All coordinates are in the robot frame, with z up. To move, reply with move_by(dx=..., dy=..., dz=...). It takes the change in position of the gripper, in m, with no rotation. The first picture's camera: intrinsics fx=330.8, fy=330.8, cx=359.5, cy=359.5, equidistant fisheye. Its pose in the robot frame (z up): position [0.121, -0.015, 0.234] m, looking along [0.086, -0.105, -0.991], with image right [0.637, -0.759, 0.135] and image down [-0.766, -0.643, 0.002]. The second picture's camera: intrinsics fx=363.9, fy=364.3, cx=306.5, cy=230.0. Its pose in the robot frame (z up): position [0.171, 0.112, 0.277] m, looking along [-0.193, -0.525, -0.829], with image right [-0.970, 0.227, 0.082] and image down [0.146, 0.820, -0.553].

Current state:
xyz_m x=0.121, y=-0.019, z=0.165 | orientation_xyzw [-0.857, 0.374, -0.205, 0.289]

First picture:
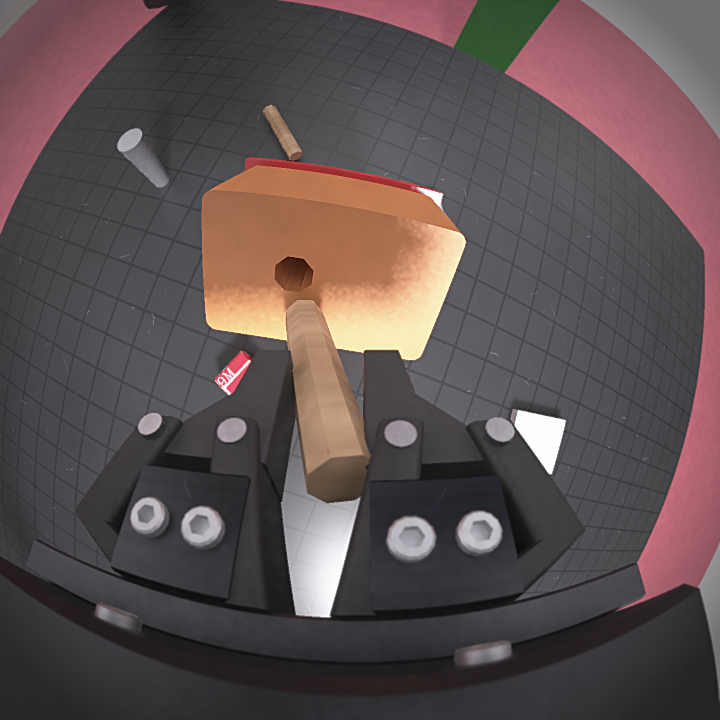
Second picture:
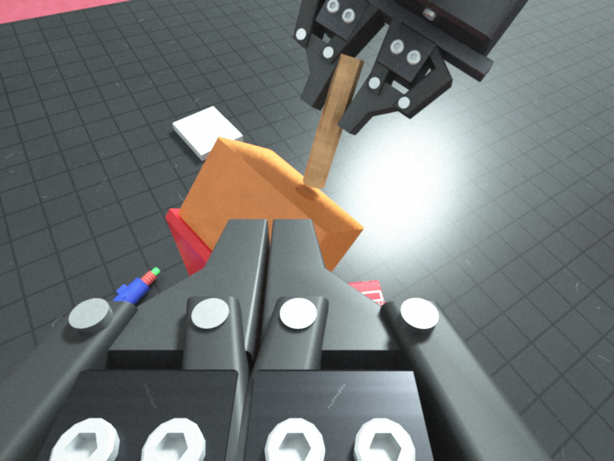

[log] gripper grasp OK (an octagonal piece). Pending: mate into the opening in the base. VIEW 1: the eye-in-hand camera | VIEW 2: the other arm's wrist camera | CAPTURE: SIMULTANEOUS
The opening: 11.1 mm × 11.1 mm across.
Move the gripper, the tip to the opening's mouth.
move_by(dx=0.007, dy=0.010, dz=0.005)
